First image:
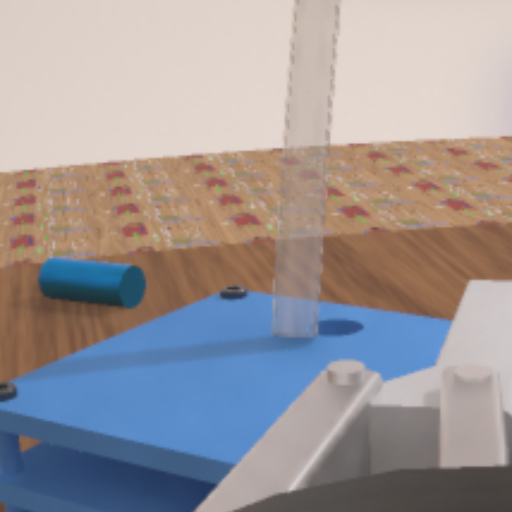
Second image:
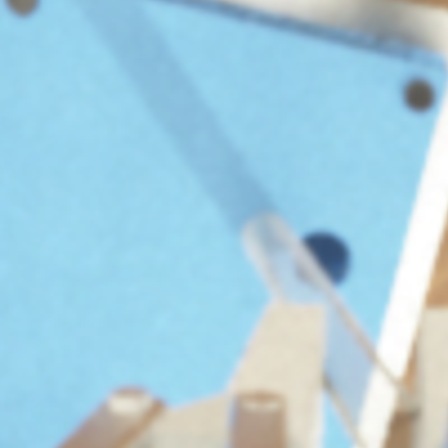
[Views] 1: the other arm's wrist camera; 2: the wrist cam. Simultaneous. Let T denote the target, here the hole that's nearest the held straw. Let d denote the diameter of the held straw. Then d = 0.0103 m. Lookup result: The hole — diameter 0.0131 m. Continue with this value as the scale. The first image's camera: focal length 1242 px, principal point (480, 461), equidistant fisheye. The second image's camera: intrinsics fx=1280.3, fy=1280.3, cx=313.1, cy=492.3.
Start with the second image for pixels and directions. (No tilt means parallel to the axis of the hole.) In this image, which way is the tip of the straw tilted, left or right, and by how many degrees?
Left, 14 degrees

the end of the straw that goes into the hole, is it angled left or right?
left

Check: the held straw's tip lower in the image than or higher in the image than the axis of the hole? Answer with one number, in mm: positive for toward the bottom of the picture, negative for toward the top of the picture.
-5

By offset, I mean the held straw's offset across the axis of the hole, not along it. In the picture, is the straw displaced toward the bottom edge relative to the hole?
No

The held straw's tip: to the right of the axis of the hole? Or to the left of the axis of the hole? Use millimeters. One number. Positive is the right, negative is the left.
-12
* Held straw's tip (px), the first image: (294, 335)
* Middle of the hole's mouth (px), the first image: (335, 327)
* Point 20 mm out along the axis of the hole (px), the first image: (333, 242)
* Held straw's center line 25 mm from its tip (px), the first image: (301, 222)
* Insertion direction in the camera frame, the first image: [-0.01, 0.92, 0.40]
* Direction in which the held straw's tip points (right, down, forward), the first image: [-0.07, 0.98, 0.17]
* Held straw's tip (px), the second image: (266, 236)
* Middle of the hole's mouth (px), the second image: (321, 261)
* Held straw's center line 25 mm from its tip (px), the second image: (286, 267)
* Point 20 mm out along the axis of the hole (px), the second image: (316, 286)
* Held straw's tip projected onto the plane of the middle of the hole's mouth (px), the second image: (267, 234)
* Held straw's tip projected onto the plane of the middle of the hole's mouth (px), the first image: (294, 340)
